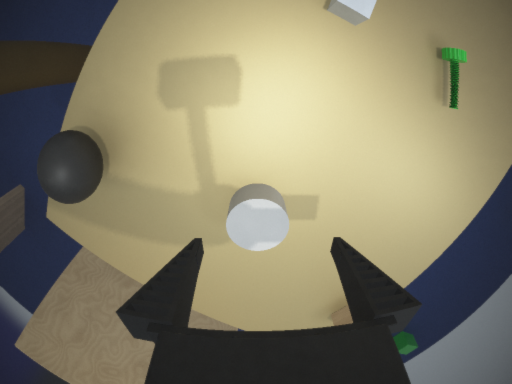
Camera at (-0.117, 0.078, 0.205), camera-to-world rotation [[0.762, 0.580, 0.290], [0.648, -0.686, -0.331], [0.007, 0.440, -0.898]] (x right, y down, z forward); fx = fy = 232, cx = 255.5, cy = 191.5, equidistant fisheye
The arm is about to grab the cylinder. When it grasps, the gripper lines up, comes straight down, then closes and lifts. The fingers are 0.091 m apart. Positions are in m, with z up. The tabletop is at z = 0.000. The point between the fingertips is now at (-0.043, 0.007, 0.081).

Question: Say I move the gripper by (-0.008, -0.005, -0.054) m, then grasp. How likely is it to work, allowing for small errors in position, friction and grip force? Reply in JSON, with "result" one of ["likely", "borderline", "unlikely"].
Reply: {"result": "borderline"}

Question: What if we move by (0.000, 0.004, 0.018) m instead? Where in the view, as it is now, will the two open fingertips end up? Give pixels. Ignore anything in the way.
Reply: (201, 259) and (343, 257)

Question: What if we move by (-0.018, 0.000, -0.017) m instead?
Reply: (187, 217) and (310, 218)

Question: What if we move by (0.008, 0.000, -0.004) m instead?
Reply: (212, 247) and (336, 246)

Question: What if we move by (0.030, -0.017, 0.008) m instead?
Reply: (222, 285) and (340, 281)

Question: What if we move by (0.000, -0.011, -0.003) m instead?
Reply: (195, 251) and (319, 251)

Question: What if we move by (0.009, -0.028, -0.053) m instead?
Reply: (204, 232) and (299, 232)

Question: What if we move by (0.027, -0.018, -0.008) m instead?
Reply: (221, 269) and (332, 267)

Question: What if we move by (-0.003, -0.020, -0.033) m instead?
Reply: (194, 233) and (301, 233)
